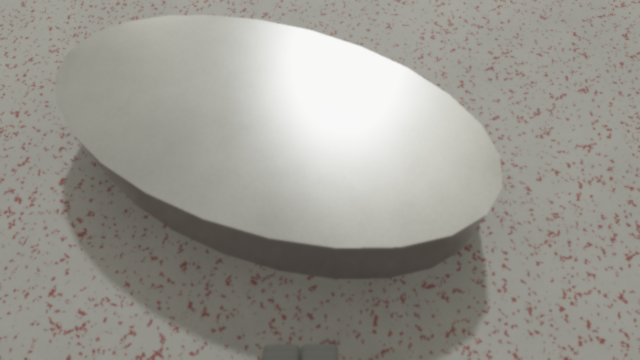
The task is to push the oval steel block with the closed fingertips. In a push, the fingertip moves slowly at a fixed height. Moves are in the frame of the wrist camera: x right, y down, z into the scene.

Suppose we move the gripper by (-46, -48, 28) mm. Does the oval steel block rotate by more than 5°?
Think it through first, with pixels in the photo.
The push goes from (301, 359) to (168, 184).
In the photo, it goes mostly up.
The center of mass is at (268, 137). Projected to the push's height, it's at (266, 125).
The push's line passes left of the center of mass.
Pushing up, left of the center of mass, turns it clockwise.
Answer: Yes
